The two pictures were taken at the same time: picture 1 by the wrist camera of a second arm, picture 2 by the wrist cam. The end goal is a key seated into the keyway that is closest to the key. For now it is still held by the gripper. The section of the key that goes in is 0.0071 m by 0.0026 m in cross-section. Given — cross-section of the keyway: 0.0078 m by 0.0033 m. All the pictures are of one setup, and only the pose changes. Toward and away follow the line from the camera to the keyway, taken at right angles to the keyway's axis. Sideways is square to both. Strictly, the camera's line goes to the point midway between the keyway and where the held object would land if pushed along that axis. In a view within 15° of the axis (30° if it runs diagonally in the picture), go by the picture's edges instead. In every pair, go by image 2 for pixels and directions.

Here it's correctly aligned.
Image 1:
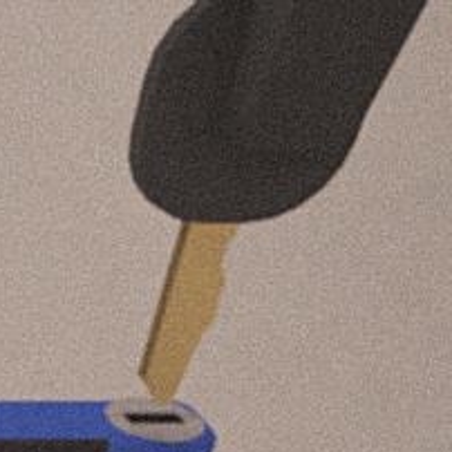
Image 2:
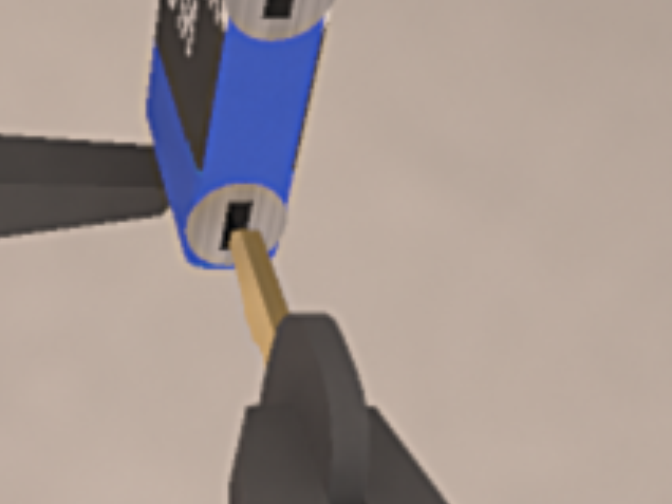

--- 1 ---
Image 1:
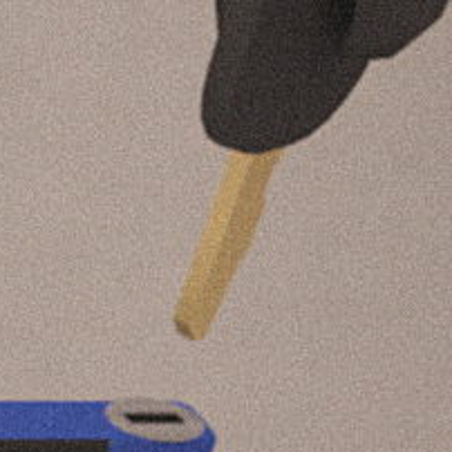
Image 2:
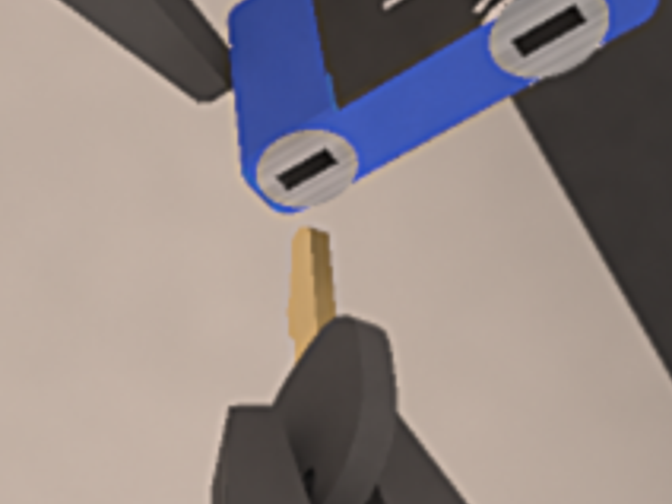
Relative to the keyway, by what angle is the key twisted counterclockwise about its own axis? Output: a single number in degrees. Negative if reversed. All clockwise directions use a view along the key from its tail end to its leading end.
31

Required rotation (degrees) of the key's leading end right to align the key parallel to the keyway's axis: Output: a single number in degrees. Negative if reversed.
-2

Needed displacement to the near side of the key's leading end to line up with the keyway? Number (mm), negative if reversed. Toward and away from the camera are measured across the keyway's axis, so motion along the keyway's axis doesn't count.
0.8

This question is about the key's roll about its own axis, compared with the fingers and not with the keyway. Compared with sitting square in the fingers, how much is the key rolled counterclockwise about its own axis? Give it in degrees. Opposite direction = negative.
-15
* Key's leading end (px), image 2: [305, 236]
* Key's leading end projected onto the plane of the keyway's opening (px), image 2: [296, 176]
